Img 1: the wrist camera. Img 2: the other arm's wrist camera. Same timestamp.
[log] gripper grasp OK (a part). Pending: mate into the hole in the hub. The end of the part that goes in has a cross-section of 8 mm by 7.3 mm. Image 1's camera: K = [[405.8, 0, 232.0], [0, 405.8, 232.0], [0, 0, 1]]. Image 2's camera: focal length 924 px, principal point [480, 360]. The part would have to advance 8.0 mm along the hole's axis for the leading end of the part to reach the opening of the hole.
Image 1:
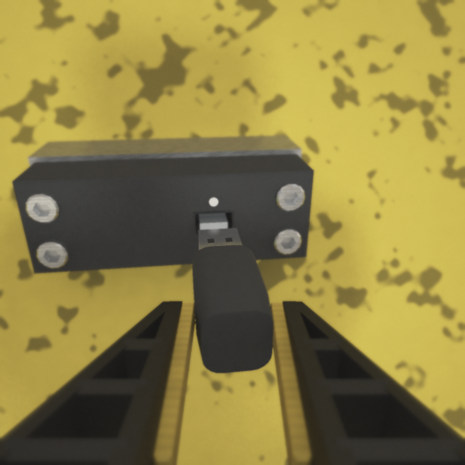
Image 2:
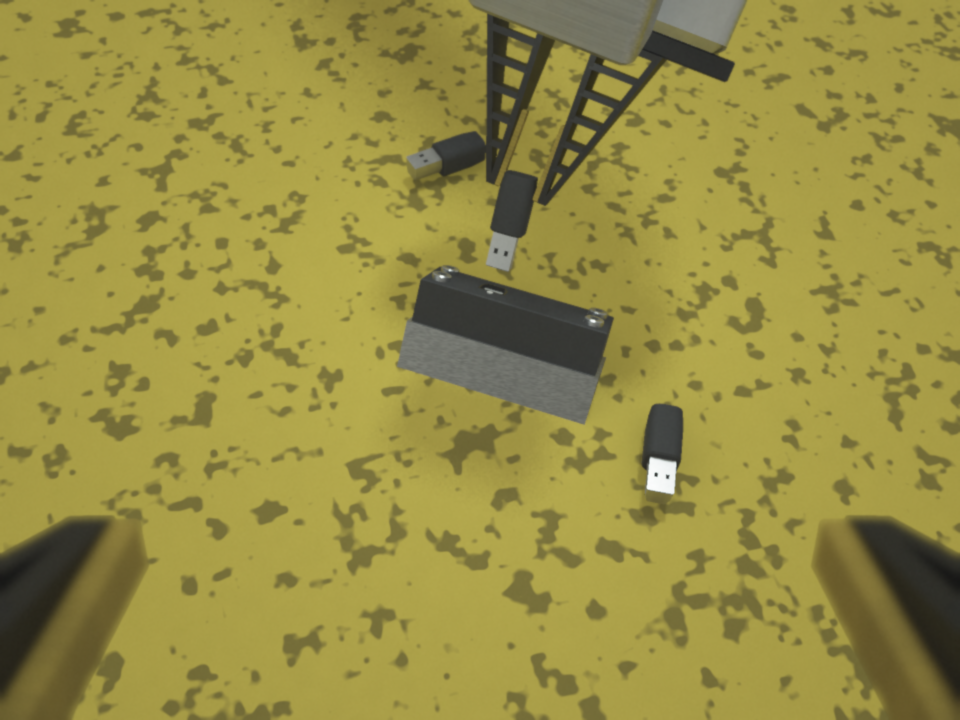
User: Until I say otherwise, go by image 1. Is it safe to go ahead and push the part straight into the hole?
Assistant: Yes. It's lined up and straight, so guide it straight in.
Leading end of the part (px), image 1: [217, 244]
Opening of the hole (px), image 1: [214, 228]
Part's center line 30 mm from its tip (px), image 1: [236, 336]
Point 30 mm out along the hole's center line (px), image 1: [229, 305]
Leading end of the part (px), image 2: [499, 266]
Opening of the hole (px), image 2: [494, 288]
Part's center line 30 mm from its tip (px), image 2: [520, 178]
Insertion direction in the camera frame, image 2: [-0.23, 0.91, 0.33]
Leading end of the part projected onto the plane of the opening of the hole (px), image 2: [493, 288]
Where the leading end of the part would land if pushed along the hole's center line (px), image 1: [214, 228]
